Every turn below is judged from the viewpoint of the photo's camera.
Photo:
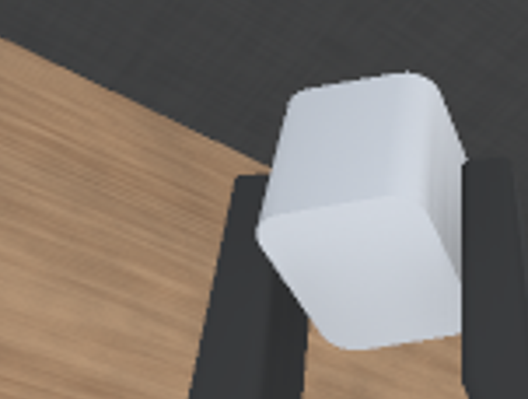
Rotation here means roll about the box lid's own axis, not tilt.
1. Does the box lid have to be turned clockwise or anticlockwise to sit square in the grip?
clockwise
